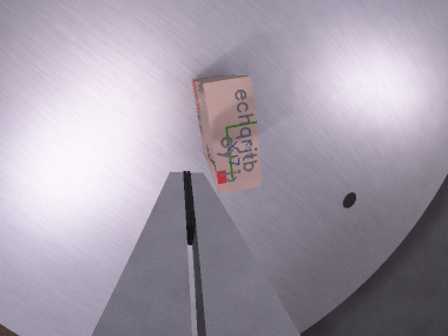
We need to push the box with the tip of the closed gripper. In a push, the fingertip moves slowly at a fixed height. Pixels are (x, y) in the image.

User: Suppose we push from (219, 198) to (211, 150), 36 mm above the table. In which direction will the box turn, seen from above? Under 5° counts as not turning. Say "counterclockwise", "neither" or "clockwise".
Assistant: clockwise
